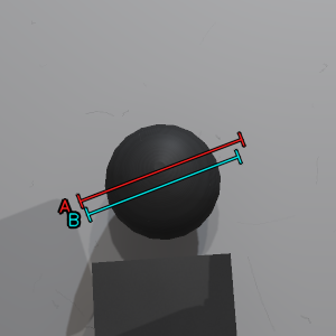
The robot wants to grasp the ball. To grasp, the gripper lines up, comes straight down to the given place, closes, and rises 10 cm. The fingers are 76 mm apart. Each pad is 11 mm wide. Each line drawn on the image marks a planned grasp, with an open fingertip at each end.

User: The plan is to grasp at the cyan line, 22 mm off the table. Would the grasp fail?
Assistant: No
